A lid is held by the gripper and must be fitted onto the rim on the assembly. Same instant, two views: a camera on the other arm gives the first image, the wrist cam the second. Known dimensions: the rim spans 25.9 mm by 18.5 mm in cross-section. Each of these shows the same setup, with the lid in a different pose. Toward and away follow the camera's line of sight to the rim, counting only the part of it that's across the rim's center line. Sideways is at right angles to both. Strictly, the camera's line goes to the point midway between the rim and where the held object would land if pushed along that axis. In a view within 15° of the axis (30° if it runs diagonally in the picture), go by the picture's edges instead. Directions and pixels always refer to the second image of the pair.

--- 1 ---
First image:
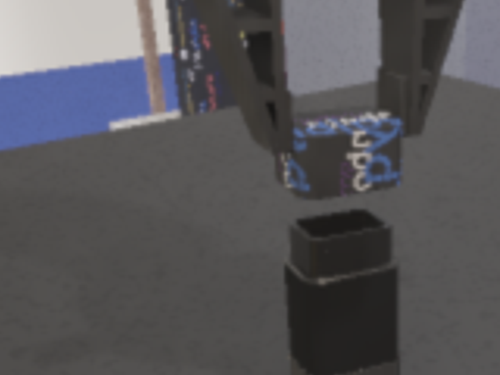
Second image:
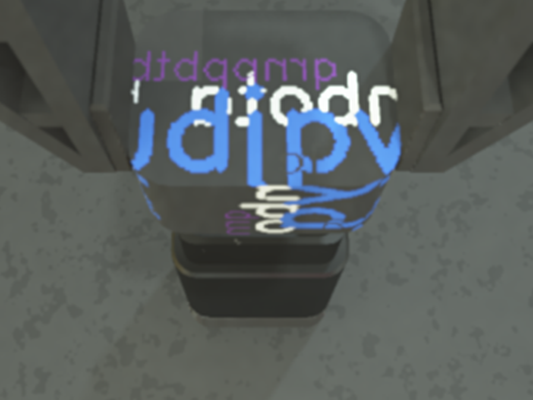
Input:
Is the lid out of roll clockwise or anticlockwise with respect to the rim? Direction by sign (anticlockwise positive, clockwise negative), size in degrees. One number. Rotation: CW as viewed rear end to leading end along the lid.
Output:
0.0

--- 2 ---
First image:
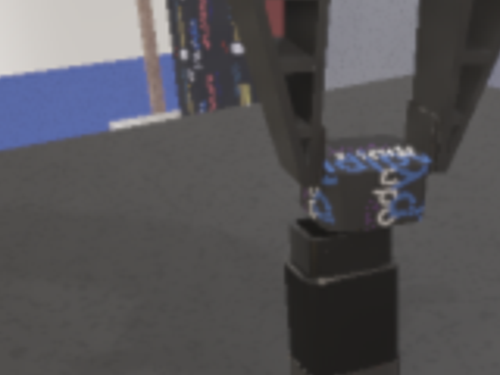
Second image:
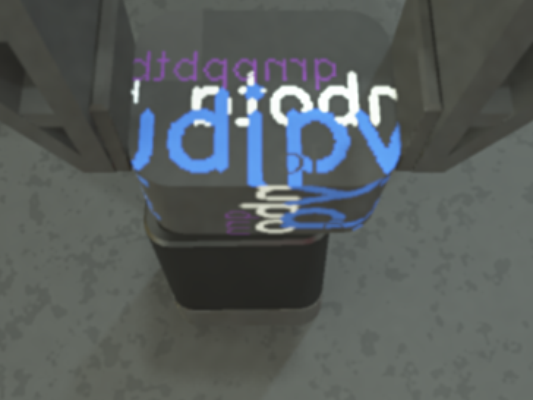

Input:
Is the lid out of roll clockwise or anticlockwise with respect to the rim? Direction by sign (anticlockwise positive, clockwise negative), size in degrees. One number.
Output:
0.1

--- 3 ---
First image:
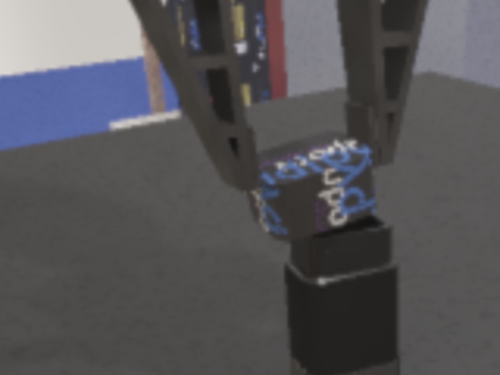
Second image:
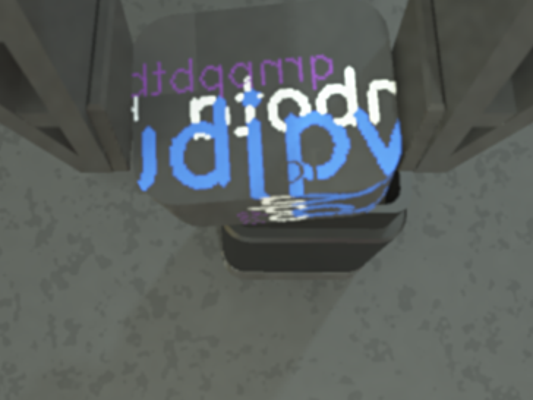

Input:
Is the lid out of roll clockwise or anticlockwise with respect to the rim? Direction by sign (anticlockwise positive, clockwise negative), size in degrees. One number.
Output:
3.2

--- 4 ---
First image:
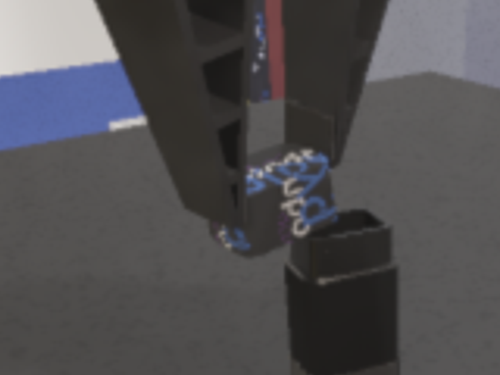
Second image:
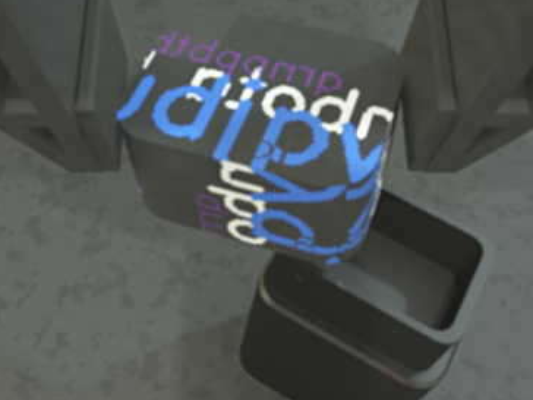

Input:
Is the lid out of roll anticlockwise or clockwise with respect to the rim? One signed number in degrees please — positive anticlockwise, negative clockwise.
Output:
10.0
